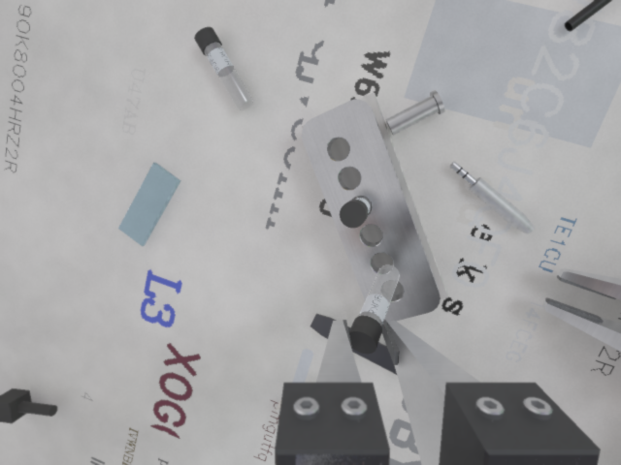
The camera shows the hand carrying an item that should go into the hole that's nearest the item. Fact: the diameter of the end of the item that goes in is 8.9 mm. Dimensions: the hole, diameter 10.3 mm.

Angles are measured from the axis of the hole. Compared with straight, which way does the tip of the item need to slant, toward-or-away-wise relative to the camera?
Away from the camera
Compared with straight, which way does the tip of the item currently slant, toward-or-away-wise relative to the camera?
Toward the camera
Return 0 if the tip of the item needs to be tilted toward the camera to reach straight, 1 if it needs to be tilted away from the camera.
1
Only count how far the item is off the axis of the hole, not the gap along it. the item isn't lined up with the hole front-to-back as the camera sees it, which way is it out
forward, toward the camera
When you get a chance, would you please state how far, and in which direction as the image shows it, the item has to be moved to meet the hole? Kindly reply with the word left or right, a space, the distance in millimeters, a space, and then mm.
left 4 mm
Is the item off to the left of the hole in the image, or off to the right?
It's off to the right.
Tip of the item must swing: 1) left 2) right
1
